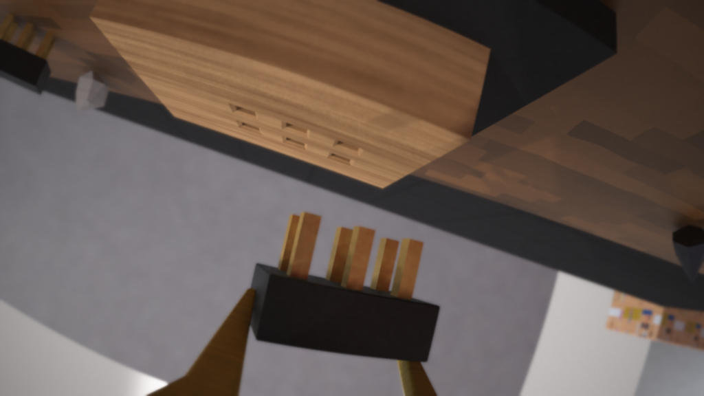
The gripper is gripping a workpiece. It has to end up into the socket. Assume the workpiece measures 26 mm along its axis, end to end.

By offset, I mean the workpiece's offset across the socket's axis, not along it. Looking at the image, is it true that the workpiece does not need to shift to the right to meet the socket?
Yes
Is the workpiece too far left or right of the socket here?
right
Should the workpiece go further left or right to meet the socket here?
left
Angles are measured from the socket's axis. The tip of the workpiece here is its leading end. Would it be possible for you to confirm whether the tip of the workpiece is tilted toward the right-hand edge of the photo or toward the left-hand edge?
It is tilted toward the left-hand edge.
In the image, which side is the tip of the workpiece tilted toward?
Left
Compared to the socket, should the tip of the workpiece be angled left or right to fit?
Right.
